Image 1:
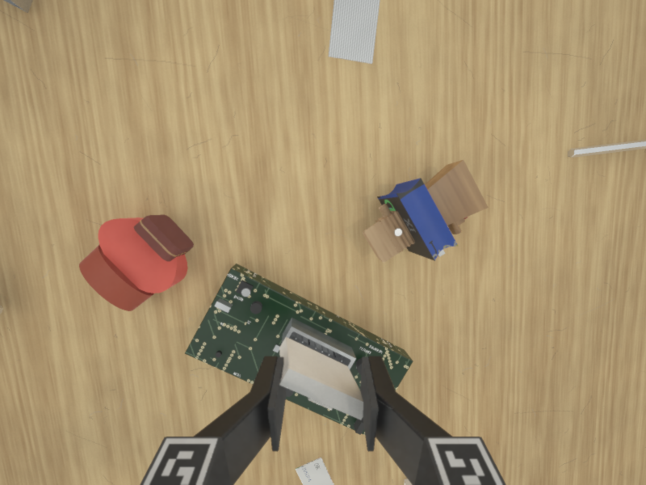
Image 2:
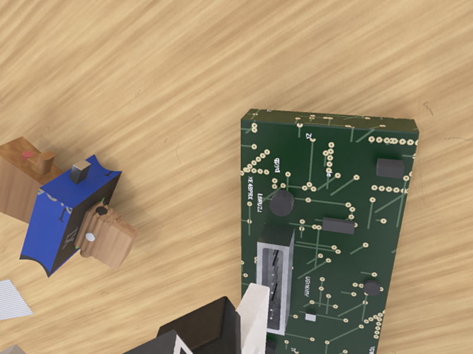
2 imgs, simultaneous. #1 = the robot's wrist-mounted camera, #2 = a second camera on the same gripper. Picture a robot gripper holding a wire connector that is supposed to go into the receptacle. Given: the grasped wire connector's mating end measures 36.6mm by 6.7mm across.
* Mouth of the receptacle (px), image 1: (319, 351)
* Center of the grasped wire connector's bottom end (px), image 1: (314, 357)
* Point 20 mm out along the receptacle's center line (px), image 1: (322, 372)
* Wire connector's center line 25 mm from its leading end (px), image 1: (324, 388)
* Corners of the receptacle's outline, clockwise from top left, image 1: (292, 331), (351, 360), (345, 371), (286, 342)
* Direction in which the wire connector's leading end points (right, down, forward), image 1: [-0.19, -0.10, 0.98]
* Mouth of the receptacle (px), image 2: (271, 291)
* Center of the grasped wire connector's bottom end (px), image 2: (257, 328)
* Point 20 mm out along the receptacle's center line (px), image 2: (259, 331)
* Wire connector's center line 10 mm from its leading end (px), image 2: (248, 349)
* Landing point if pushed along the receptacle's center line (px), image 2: (265, 301)
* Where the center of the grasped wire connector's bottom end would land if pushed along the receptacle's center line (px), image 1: (312, 344)
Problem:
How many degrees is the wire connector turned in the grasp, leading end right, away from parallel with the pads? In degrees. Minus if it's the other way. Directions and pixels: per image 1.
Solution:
-11
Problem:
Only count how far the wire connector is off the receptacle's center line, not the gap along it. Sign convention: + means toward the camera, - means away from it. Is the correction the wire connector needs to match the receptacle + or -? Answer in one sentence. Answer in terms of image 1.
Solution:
The correction is -.
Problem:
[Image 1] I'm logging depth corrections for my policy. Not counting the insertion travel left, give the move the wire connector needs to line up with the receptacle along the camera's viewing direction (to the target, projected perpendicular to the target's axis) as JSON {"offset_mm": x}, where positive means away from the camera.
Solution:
{"offset_mm": 5}
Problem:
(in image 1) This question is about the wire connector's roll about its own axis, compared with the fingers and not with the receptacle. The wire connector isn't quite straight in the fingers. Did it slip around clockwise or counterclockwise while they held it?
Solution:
It slipped around clockwise, 30 degrees.
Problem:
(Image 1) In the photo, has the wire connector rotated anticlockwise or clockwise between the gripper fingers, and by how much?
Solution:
It has rotated 30° clockwise between the fingers.
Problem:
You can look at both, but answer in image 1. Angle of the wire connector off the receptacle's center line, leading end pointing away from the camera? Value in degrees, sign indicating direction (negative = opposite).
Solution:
0
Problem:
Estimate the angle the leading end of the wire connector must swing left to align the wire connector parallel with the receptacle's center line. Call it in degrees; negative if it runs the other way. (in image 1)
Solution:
-5
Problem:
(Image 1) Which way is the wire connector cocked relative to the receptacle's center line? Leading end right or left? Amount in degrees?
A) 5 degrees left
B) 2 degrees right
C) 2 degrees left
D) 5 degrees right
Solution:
A
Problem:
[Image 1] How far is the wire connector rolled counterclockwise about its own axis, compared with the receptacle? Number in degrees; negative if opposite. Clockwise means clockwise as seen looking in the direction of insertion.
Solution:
-1
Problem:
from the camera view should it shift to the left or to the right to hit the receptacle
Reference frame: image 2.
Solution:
to the right
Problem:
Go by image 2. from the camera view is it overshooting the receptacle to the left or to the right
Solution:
to the left
